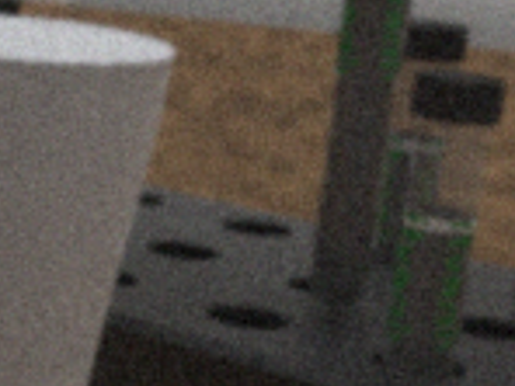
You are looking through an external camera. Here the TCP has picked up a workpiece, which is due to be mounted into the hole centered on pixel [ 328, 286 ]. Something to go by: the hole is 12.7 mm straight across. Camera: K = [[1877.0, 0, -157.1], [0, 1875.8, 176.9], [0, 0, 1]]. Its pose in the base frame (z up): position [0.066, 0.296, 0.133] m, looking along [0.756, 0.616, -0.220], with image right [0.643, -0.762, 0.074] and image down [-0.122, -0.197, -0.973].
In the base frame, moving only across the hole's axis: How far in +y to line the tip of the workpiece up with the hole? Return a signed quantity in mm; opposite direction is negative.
+5.9

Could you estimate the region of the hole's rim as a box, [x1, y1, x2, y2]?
[289, 276, 367, 298]

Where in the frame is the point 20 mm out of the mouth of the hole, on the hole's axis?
(344, 169)

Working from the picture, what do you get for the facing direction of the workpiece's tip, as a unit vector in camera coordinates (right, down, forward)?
[-0.07, 0.97, 0.22]

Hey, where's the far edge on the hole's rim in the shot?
(329, 277)

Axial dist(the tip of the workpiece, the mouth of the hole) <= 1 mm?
yes

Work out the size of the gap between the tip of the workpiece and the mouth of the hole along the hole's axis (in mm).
0.2 mm

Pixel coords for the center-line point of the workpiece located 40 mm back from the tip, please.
(369, 57)

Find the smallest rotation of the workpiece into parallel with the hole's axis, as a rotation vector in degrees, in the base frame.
[0, 0, 0]

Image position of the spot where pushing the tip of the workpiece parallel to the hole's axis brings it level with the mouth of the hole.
(335, 305)

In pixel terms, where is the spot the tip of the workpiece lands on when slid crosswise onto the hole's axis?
(328, 286)

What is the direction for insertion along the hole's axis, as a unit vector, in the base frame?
[0.00, 0.00, -1.00]

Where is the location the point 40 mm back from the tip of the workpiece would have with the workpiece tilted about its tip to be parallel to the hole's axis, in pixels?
(369, 57)

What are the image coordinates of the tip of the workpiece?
(335, 304)

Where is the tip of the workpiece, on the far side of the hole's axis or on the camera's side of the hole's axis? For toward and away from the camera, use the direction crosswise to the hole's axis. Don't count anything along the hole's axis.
camera's side

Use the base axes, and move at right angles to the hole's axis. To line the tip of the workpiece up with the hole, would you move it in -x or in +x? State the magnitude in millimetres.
+x, 9.5 mm

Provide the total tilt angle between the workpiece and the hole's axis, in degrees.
0 degrees
